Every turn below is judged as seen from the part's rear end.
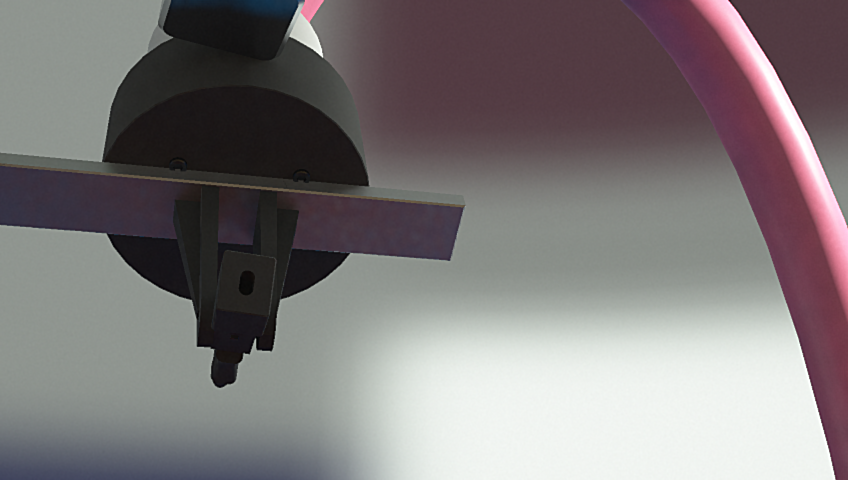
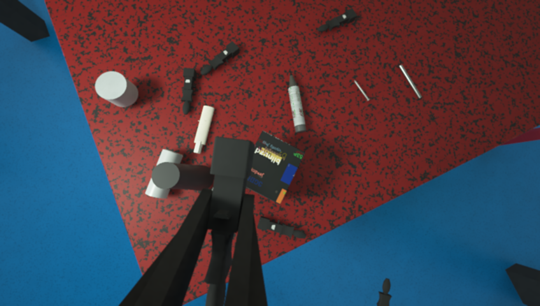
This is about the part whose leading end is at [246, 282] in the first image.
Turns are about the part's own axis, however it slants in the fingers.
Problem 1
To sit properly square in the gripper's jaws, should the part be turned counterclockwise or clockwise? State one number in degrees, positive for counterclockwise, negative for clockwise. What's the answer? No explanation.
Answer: -5
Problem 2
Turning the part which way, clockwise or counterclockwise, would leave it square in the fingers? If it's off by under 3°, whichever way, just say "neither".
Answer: clockwise
